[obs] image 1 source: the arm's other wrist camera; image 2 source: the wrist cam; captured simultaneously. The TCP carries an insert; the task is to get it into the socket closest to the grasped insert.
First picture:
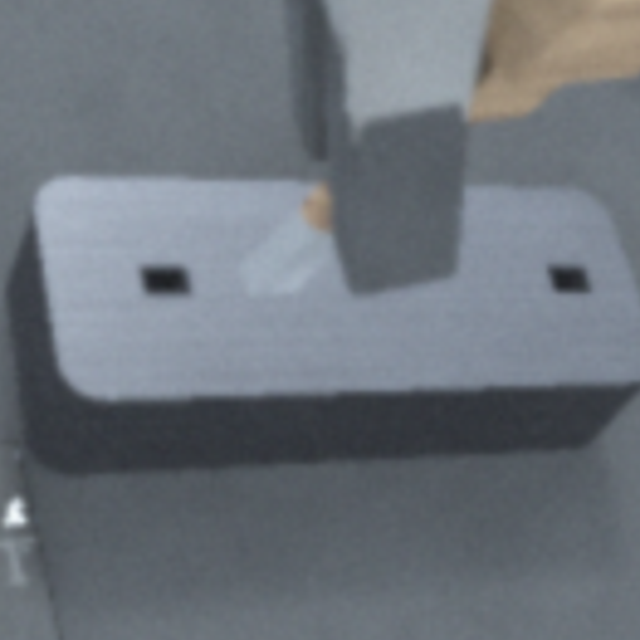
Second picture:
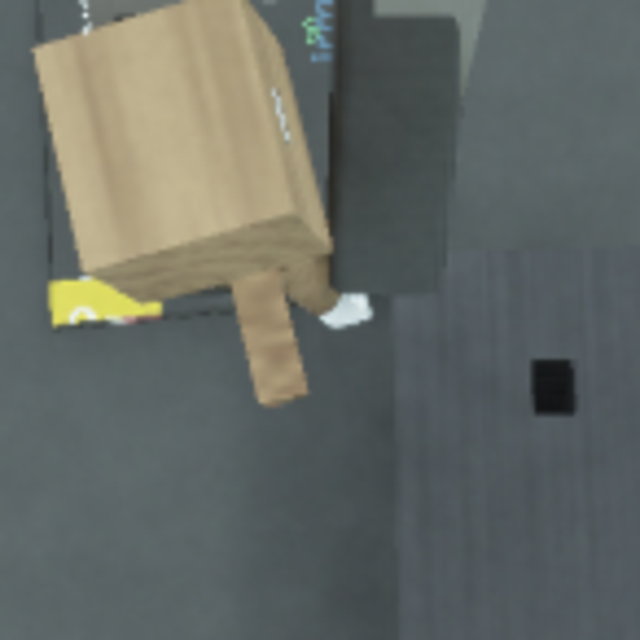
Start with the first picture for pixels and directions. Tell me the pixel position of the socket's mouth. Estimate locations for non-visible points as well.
(166,279)
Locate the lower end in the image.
(265,280)
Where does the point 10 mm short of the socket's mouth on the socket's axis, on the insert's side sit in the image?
(191,226)
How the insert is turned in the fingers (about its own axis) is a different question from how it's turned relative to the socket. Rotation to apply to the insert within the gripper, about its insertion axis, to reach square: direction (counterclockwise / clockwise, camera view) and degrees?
clockwise, 14°
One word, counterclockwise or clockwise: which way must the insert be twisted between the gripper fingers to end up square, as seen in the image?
clockwise
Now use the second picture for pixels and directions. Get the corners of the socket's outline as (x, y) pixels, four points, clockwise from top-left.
(532,359), (572,358), (575,412), (534,413)
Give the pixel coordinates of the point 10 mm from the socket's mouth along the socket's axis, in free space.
(559,357)
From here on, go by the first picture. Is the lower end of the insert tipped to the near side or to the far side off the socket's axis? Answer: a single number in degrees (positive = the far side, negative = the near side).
+2
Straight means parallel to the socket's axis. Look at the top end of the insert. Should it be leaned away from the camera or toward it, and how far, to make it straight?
Away from the camera, 2 degrees
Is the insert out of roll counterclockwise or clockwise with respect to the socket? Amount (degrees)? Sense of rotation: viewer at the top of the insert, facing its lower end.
13 degrees counterclockwise
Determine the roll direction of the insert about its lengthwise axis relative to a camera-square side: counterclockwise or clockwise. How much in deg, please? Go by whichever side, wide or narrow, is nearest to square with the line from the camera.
Hard to tell from this view: somewhere between 56 degrees clockwise and 22 degrees clockwise. I'd look again from closer, or from another side.
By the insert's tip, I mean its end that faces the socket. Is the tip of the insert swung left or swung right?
It's swung left.
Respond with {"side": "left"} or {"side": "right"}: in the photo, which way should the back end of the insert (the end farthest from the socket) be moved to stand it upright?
{"side": "left"}
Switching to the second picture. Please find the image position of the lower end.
(346,296)
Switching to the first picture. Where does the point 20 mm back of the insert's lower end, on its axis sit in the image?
(373,176)
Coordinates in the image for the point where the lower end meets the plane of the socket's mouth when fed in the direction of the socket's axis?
(185,423)
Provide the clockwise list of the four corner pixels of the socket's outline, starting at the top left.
(140,265), (185,265), (191,293), (146,294)
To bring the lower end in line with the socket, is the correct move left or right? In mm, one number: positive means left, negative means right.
+8.8
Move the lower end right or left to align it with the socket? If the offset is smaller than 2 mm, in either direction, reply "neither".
left
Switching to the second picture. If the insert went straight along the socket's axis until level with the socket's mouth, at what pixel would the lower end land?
(360,380)
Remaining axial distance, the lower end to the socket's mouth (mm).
26.9 mm
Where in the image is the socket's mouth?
(553,385)
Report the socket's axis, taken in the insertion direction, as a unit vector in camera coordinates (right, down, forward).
[0.08, 0.31, 0.95]
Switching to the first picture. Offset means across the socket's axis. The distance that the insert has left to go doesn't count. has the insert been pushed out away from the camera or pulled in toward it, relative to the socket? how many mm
pulled in toward the camera, 15.3 mm
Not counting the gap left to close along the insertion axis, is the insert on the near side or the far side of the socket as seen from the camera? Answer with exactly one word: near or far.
near
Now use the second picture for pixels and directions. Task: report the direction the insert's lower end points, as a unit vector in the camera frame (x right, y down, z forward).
[0.20, 0.18, 0.96]
